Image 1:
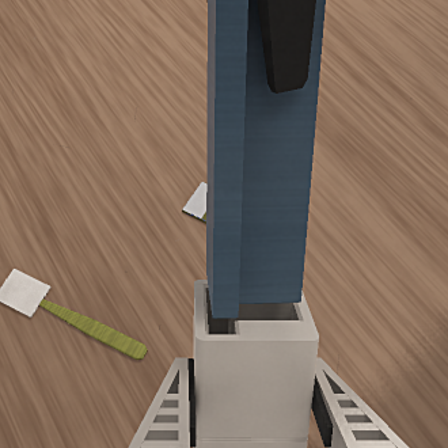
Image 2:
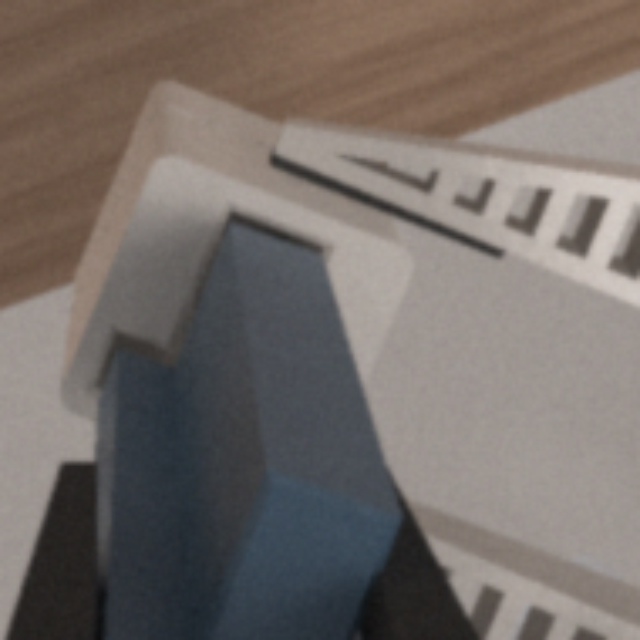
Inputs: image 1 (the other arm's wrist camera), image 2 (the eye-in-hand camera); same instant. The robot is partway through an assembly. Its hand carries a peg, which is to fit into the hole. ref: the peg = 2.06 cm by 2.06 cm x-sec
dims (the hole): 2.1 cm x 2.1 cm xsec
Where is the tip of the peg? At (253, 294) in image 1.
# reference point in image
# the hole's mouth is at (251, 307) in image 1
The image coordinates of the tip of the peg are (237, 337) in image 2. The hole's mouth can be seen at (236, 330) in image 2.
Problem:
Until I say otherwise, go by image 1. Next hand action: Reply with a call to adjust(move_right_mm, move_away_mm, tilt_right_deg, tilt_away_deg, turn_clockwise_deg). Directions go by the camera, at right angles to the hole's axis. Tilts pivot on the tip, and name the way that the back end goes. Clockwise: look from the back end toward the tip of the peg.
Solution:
adjust(-0.2, -0.1, 1, 0, 2)
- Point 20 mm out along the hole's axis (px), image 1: (255, 230)
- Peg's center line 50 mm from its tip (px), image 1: (262, 77)
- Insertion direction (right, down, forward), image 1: [0.00, 0.92, 0.39]
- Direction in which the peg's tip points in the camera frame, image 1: [0.01, 0.92, 0.39]
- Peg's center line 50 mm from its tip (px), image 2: (262, 521)
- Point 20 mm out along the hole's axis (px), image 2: (244, 388)
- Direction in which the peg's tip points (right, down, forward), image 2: [0.01, -0.10, 0.99]
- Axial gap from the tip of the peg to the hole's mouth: 3.4 mm
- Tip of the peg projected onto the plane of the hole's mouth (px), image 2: (236, 328)
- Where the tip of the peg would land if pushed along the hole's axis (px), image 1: (252, 307)
